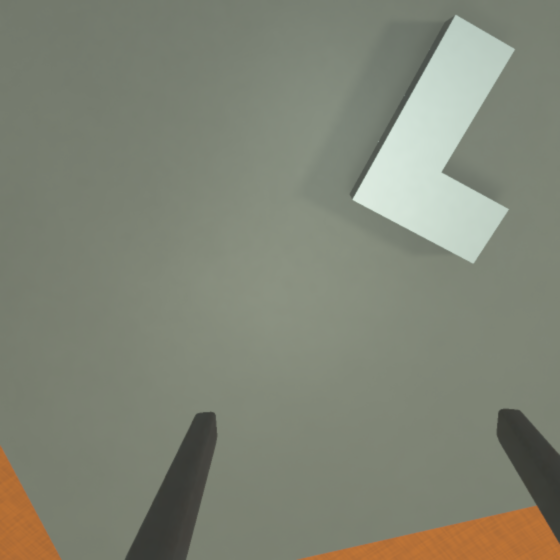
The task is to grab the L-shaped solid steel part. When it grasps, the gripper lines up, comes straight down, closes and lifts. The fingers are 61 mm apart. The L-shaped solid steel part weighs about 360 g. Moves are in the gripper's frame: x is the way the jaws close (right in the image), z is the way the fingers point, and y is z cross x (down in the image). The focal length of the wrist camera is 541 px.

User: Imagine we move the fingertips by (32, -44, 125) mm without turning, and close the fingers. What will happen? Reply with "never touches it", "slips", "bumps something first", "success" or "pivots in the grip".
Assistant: success
